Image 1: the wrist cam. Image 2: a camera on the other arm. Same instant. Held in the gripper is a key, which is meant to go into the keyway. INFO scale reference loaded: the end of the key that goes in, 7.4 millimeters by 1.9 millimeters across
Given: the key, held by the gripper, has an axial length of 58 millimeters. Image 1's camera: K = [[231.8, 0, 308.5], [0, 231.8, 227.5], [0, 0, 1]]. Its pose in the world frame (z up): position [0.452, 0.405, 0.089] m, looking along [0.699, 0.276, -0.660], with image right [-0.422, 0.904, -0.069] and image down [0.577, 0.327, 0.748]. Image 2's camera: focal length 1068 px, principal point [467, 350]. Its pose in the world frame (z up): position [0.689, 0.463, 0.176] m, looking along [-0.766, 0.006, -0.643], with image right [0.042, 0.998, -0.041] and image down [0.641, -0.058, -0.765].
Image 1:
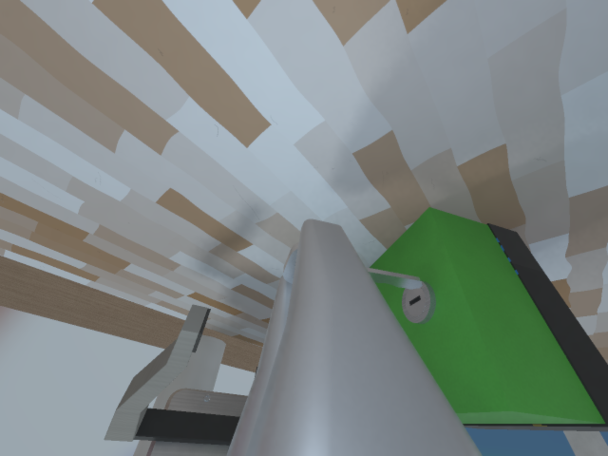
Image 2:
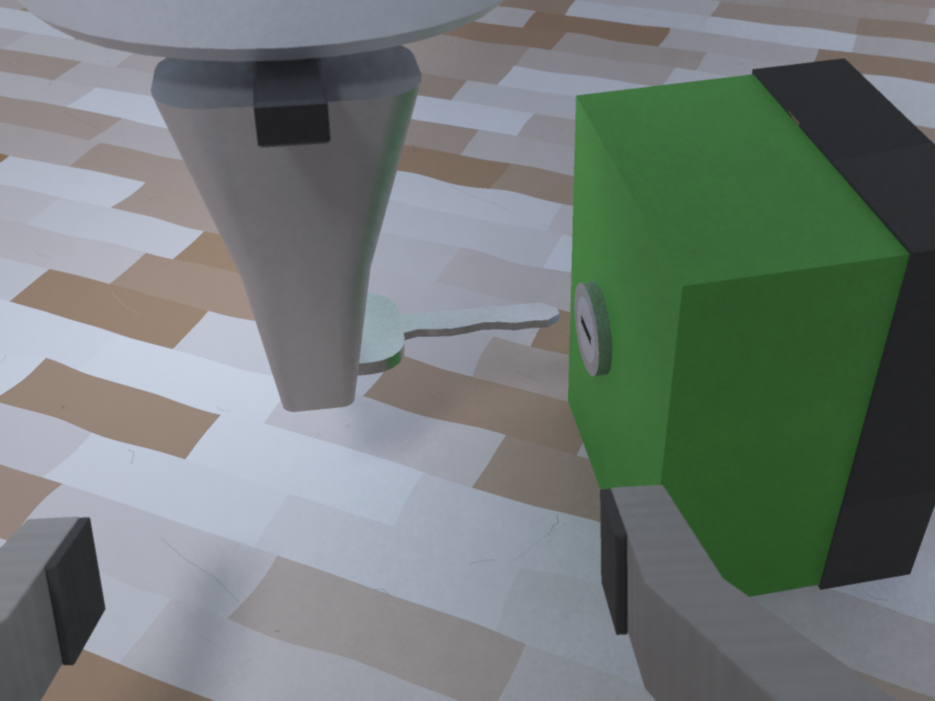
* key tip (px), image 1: [420, 284]
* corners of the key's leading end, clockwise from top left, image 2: [556, 307], [559, 313], [558, 320], [556, 315]
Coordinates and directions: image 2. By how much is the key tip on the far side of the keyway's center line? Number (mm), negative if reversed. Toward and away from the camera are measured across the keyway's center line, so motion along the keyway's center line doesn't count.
8.9
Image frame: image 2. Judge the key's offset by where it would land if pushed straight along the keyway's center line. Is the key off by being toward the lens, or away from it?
Away from the lens, 8.9 mm.
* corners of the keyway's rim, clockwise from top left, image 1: [409, 301], [419, 295], [421, 299], [410, 306]
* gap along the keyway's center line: 3.5 mm
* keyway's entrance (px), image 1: [414, 300]
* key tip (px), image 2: [557, 314]
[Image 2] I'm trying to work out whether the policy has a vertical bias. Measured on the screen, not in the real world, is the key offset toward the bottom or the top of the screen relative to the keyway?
Top
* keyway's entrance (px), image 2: [586, 329]
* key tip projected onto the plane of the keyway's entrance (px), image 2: [574, 312]
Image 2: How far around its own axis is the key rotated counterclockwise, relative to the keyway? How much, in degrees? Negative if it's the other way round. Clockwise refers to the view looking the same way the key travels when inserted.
4.8
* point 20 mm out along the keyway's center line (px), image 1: [375, 291]
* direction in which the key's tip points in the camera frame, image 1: [0.95, 0.21, 0.22]
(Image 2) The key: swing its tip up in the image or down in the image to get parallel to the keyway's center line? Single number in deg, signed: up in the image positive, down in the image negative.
2.8
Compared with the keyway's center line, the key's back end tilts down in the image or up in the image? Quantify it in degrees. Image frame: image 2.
up, 2.8°
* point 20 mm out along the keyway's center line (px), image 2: [487, 343]
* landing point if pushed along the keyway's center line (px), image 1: [427, 286]
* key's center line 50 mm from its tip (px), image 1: [308, 264]
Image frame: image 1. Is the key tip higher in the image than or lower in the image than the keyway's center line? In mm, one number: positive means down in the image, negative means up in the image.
-7.2
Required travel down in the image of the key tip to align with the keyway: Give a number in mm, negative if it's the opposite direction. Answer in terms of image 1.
7.2
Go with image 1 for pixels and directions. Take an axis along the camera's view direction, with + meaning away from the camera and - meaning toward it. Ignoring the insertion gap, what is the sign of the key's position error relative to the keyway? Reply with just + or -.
-
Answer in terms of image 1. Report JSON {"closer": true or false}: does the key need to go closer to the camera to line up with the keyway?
{"closer": false}
